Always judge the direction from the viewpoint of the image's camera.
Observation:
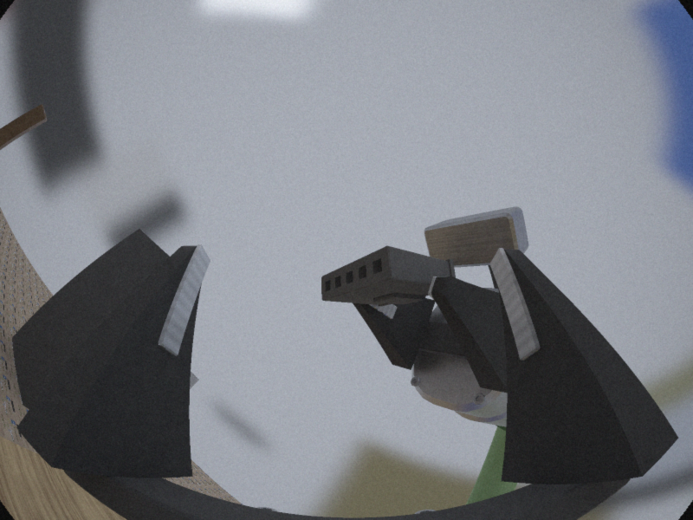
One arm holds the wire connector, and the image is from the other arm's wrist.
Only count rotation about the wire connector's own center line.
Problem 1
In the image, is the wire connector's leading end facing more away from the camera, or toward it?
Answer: Toward

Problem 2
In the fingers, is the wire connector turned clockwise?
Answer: No
